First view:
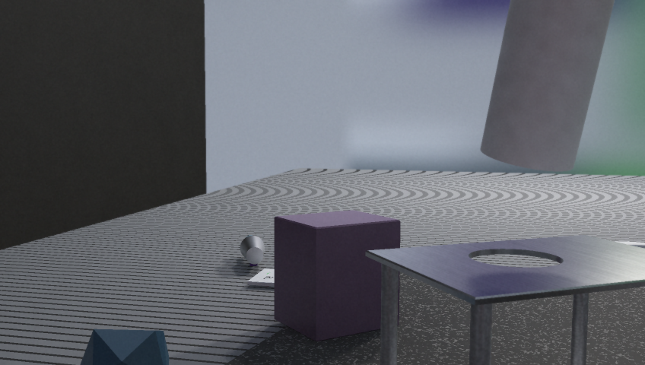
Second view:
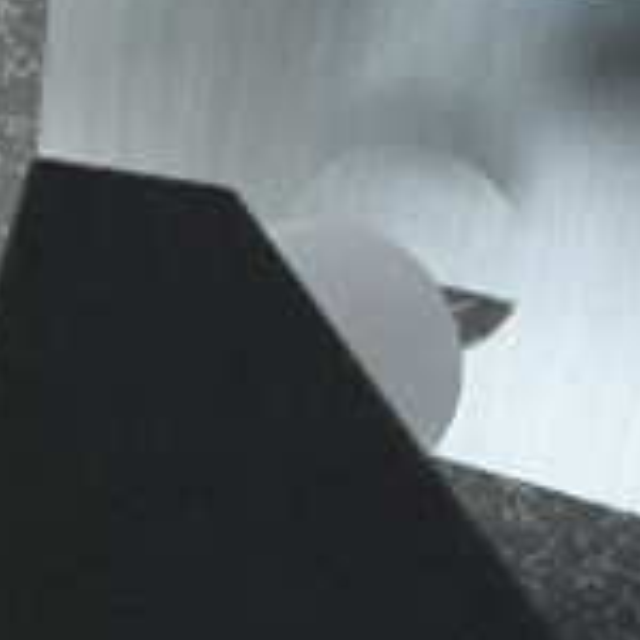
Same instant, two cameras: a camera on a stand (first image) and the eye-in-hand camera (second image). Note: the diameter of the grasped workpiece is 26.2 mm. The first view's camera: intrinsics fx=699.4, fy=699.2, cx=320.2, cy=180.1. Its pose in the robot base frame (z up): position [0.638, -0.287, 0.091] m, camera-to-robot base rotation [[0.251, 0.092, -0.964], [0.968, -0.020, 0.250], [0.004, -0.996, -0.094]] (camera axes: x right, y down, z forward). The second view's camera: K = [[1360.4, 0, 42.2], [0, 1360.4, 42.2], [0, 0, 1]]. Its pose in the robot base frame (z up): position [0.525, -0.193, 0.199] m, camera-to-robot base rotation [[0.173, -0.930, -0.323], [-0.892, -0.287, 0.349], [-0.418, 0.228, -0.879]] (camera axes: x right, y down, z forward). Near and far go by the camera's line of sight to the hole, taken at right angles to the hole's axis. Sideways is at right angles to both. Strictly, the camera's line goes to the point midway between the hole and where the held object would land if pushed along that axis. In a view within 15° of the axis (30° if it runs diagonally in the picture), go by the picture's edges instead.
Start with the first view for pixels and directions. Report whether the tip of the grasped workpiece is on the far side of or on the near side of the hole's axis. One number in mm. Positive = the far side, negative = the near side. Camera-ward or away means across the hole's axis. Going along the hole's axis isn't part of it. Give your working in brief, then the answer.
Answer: The first view: tip at (526, 157), hole at (515, 257)
The second view: tip at (323, 353), hole at (405, 253)
Let g be the gap along the axis, d the offset away from the first view's camera, and s the offset to the right in the first view
s ≈ 2.2 mm
In the first view it looks 28.6 mm out along the axis: 0.98 g + 0.19 d = 28.6
In the second view it looks 12.2 mm out along the axis: 0.41 g + 0.85 d - 0.34 s = 12.2
Solving: g = 28.9 mm, d = 1.3 mm
Answer: 1.3

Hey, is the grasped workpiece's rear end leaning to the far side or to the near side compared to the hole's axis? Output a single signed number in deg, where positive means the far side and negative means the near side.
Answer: -9

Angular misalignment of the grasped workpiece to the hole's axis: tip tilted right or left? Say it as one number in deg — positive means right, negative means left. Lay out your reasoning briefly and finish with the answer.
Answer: Tip at (526, 157)
30 mm back along its center line: (549, 52)
If it were straight, that would be at (529, 51)
The difference has a component of 19.8 px right
At about 3.77 px/mm, that's 19.8 / 3.77 = 5.3 mm
Its rear end leans asin(5.3 / 30) = 10° that way, so its tip points left
Answer: -10
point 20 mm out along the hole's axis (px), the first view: (517, 188)
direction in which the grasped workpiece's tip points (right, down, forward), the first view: [-0.13, 0.95, 0.29]
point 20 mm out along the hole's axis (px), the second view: (369, 325)
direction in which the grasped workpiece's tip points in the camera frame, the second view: [0.43, 0.01, 0.90]
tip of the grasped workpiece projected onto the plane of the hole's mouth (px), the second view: (382, 245)
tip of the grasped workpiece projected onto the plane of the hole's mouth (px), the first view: (523, 257)

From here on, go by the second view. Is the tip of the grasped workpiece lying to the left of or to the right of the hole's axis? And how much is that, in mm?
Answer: left, 2.6 mm

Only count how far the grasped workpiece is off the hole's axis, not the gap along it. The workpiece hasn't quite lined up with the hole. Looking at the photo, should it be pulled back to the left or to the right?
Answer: It should be pulled back to the right.

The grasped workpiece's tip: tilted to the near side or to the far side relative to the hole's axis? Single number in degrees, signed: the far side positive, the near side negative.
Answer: 12

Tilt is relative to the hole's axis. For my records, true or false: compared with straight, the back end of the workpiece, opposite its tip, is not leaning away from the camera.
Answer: True
